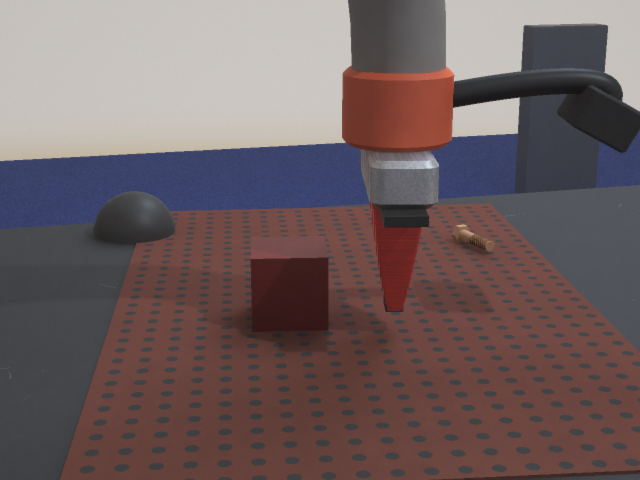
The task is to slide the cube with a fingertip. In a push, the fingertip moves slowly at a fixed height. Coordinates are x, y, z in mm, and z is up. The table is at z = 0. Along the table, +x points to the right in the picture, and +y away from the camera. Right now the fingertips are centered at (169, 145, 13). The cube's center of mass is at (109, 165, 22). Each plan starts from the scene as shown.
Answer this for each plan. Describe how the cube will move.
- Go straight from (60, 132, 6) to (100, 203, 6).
It slides, and turns clockwise by about 25° (seen from above).
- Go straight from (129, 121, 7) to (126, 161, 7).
It slides, and turns counterclockwise by about 40° (seen from above).
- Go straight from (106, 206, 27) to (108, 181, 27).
It slides along with almost no turn.
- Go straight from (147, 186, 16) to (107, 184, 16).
It slides, and turns counterclockwise by about 25° (seen from above).
